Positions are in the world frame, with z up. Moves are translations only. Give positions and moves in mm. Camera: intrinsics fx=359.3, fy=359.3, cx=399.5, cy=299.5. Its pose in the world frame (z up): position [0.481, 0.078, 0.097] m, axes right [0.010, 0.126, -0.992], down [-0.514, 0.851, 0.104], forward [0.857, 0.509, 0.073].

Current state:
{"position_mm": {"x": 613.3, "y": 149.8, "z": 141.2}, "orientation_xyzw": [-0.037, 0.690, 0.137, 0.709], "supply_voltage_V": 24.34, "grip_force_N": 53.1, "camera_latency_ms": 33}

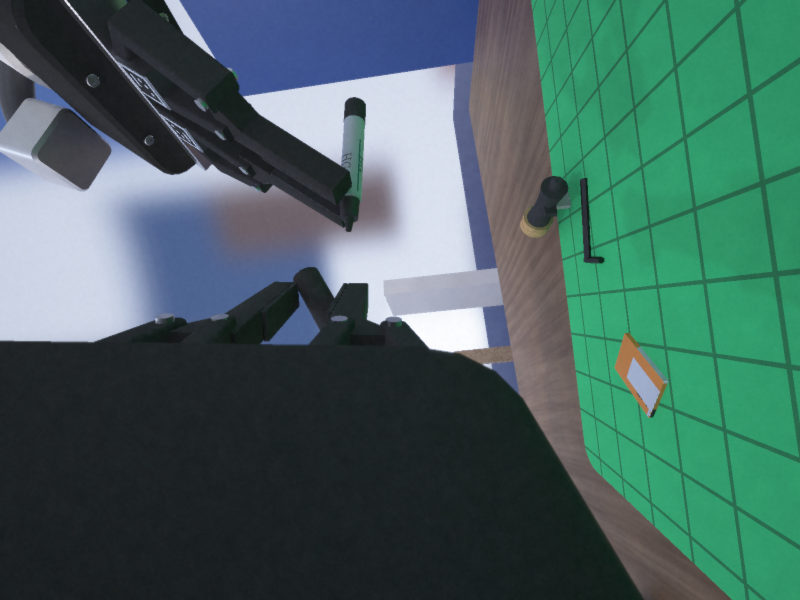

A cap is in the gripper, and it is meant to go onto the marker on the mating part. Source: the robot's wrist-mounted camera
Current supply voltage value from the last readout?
24.34 V
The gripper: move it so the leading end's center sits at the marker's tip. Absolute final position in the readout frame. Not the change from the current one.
{"x": 614.8, "y": 132.9, "z": 119.2}
